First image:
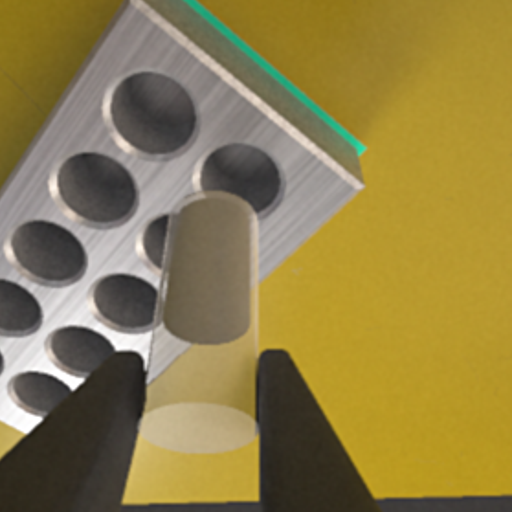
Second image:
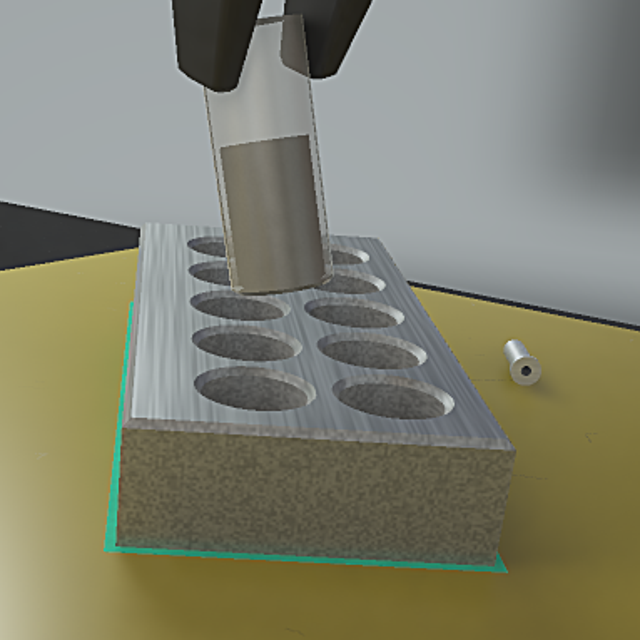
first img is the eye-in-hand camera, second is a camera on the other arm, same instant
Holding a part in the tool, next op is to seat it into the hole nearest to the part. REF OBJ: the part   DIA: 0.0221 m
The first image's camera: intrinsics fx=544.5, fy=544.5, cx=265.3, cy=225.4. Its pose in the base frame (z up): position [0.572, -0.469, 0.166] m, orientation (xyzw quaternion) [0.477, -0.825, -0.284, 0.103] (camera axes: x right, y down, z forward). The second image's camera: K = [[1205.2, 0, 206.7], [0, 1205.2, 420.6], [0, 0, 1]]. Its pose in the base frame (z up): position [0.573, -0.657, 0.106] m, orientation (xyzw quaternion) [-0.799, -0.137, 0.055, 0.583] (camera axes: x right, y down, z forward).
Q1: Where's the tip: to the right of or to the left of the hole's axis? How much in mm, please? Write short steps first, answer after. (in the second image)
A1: Tip at [283, 286], hole at [254, 387]
Gap along the axis ≈ 22.9 mm
Pushed straight in, it lands at [272, 385]
Its miss has a component of 17.6 px right
Scale that way ≈ 4.53 px/mm
Offset = 17.6 / 4.53 = 3.9 mm
Answer: Right, 3.9 mm
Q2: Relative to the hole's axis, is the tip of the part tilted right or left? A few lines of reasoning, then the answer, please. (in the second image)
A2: Tip at [283, 286]
30 mm back along its center line: [264, 144]
If it were straight, that would be at [297, 145]
The difference has a component of 33.0 px left
At about 4.84 px/mm, that's 33.0 / 4.84 = 6.8 mm
Its rear end leans asin(6.8 / 30) = 13° that way, so its tip points right
Answer: Right
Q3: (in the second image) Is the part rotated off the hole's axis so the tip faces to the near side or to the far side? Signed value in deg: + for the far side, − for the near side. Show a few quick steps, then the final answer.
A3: If it were straight, the part would be seen about 74° from end-on
It's seen about 82° from end-on
Its rear end leans 82 - 74 = 8° to the far side, so its tip points to the near side
Answer: -8
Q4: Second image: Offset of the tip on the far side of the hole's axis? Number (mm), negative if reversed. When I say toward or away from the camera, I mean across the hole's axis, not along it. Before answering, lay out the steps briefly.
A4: The second image: tip at [283, 286], hole at [254, 387]
The first image: tip at [213, 220], hole at [239, 183]
Let g be the gap along the axis, d the offset away from the second image's camera, and s the offset to the right in the second image
s ≈ 3.9 mm
In the second image it looks 22.2 mm out along the axis: 0.94 g + 0.35 d = 22.2
In the first image it looks -4.5 mm across the axis (right is positive): -0.56 d - 0.83 s = -4.5
Solving: g = 22.8 mm, d = 2.3 mm
Answer: 2.3
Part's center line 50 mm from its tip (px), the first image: [200, 408]
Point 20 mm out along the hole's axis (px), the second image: [263, 300]
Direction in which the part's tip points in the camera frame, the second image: [0.14, 0.96, 0.24]
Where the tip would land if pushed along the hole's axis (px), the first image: [224, 179]
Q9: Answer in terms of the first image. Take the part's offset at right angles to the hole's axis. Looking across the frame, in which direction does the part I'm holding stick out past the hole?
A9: To the left.
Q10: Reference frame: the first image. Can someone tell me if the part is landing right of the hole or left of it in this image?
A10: It's landing left of it.
